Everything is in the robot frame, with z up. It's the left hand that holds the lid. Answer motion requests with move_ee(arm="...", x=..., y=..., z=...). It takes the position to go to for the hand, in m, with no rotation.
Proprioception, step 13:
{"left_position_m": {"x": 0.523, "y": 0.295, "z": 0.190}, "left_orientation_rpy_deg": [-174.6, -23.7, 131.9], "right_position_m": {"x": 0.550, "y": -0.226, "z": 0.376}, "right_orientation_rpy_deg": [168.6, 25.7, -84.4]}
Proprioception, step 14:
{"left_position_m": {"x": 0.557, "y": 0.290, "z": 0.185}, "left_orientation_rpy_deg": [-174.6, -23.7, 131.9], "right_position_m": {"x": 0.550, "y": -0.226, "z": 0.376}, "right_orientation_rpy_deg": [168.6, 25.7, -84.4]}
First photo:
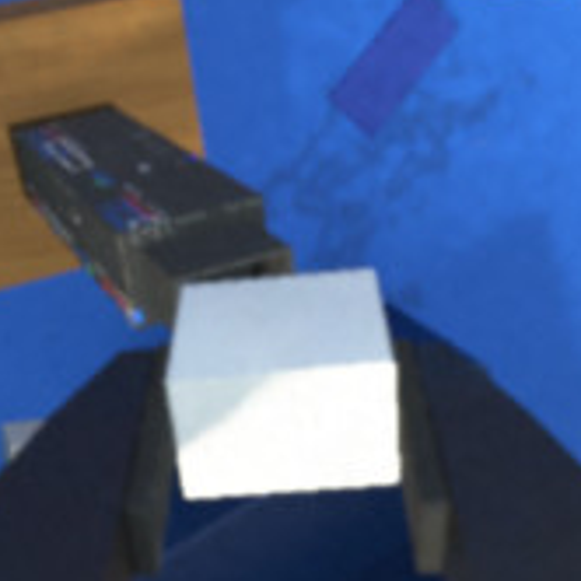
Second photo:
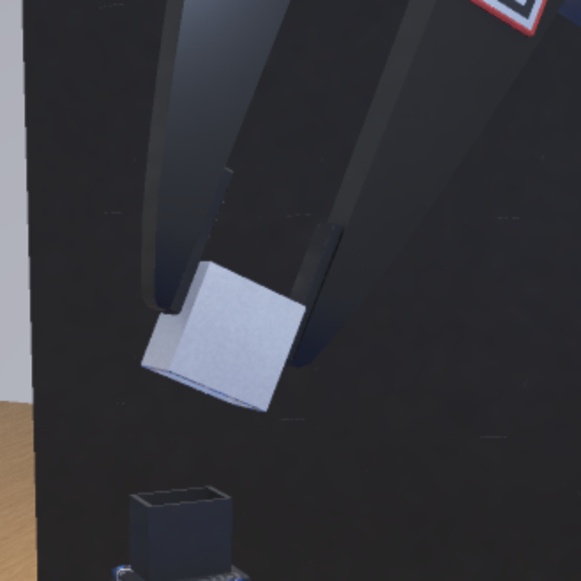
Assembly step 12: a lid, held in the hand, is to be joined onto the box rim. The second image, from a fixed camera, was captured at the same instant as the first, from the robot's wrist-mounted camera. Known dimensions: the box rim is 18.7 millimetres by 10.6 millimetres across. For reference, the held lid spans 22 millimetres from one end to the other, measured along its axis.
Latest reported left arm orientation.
[-174.6, -23.7, 131.9]
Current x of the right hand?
0.550 m
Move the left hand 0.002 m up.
move_ee(arm="left", x=0.557, y=0.290, z=0.187)
